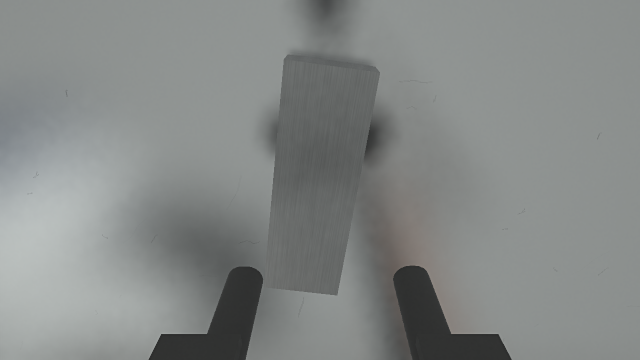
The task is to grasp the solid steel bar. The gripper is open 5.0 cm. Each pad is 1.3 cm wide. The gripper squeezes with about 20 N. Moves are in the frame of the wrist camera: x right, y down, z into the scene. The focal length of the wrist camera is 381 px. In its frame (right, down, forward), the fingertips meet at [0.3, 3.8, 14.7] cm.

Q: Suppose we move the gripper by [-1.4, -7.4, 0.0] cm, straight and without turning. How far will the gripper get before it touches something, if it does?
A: All the way

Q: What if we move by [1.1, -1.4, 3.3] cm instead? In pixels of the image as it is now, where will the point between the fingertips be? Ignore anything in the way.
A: [350, 231]

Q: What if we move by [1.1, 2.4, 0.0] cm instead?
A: [355, 339]
